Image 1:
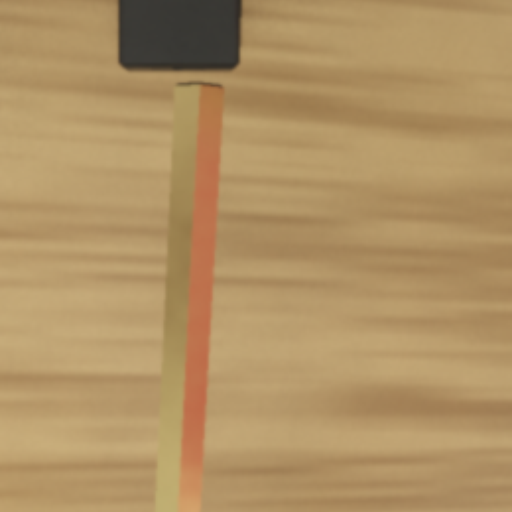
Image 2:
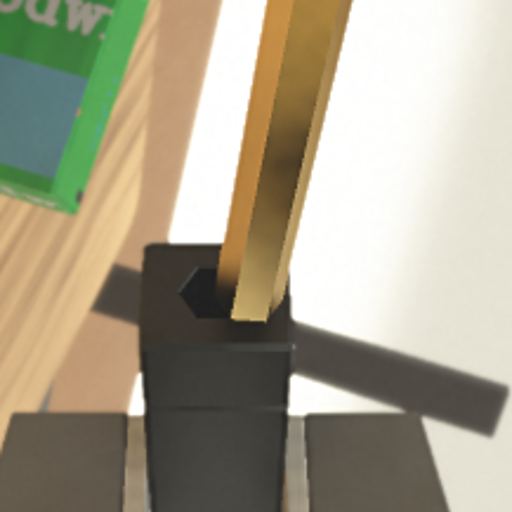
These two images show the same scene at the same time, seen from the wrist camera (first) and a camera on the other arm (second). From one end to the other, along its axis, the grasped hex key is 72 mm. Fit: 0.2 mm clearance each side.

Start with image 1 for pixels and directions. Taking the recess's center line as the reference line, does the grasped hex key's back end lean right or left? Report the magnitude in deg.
2° left
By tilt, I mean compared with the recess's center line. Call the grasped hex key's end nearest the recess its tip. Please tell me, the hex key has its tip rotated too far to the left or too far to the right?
Too far to the right.
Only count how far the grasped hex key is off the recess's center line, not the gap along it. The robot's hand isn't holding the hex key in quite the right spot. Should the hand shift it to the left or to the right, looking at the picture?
It should shift it to the left.
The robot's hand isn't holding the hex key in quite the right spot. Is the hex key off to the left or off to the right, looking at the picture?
It's off to the right.
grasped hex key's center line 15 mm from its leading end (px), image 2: [281, 137]
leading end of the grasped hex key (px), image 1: [199, 85]
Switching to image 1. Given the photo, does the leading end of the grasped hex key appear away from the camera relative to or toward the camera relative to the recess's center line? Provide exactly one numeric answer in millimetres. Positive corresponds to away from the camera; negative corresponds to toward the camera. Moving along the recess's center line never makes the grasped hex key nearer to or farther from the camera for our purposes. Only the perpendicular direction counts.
-2.2
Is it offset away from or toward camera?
Toward
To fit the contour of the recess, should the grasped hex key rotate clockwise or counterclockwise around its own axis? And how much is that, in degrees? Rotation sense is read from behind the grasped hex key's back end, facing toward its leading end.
0°
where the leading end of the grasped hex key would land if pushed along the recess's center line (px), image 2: [247, 310]
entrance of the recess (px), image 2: [216, 291]
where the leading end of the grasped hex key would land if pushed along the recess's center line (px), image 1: [199, 69]
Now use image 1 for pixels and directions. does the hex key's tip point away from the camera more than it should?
yes
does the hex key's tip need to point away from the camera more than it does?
no
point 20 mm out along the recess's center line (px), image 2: [216, 75]
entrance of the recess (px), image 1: [178, 70]
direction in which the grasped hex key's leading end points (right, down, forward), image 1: [0.04, -0.97, -0.23]
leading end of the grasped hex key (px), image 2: [247, 299]
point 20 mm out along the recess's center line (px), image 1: [175, 300]
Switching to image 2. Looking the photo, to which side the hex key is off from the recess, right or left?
Right
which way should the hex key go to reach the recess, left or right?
left
